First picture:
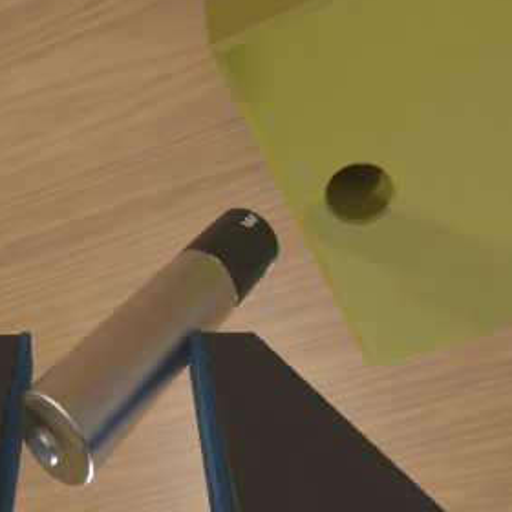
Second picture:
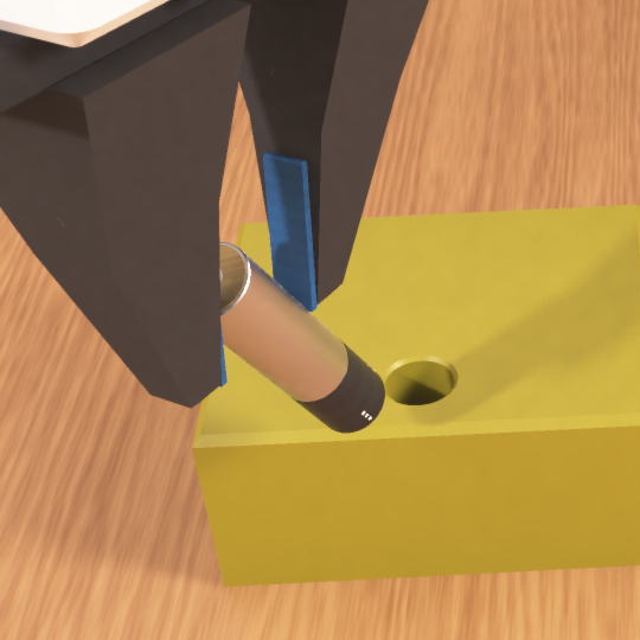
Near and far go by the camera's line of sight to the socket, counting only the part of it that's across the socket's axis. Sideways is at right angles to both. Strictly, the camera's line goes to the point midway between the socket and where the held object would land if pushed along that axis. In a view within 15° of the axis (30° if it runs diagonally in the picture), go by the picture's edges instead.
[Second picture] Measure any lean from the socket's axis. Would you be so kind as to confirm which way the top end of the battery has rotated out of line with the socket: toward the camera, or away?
Toward
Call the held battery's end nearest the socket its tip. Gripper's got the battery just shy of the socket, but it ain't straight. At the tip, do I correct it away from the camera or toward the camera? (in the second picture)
Toward
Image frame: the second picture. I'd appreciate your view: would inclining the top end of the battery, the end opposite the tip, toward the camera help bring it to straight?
No
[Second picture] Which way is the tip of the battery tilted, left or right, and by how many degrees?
Right, 19 degrees
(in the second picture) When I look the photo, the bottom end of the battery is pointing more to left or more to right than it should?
right
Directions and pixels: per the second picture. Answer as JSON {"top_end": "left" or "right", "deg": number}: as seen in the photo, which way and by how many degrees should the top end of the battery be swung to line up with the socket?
{"top_end": "right", "deg": 19}
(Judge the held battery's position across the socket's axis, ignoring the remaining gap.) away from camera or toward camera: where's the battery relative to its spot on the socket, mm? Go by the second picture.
toward camera, 16.9 mm
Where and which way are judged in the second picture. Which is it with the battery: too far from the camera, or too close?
Too close to the camera, 16.9 mm.
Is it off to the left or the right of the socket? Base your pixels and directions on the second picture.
left
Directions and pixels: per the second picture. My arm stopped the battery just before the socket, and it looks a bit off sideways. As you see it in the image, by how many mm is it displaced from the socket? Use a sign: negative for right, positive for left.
+10.3 mm
